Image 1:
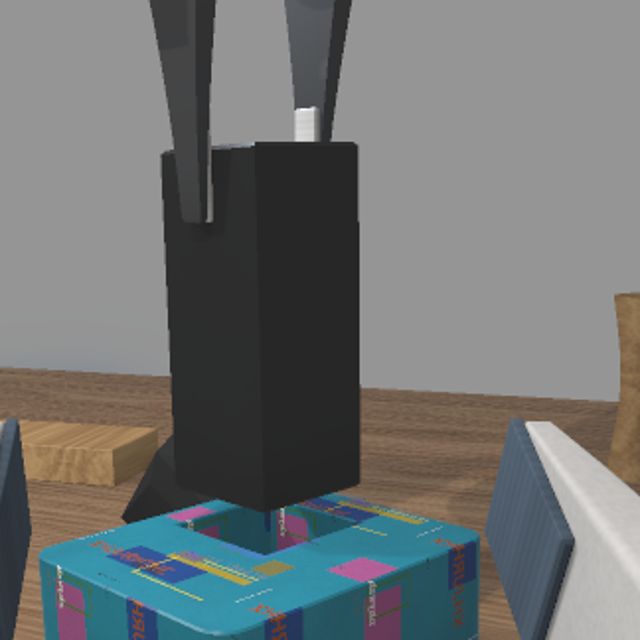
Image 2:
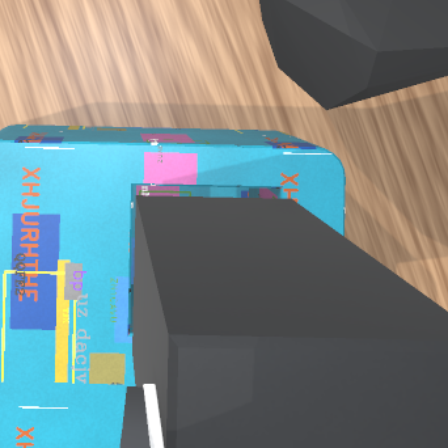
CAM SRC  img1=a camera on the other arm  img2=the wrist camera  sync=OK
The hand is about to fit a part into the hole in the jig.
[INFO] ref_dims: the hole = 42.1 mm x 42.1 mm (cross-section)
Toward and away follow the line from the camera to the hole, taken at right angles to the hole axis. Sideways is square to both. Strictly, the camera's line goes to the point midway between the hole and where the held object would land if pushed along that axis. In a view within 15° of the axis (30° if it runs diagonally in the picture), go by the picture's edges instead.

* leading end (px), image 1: [267, 487]
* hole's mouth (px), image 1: [267, 523]
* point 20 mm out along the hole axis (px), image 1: [266, 463]
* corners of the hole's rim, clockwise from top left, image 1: [175, 524], [270, 497], [361, 522], [264, 554]
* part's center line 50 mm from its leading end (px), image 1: [263, 332]
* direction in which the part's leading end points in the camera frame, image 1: [0.04, 0.98, 0.21]
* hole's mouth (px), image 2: [205, 261]
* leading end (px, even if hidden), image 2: [211, 274]
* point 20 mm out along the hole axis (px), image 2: [215, 281]
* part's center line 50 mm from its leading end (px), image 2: [246, 343]
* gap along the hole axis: 12.0 mm
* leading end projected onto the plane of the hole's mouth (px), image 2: [205, 262]
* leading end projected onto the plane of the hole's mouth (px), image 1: [268, 523]
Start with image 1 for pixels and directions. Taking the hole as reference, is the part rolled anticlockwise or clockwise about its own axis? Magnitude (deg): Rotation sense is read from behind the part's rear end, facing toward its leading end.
0°
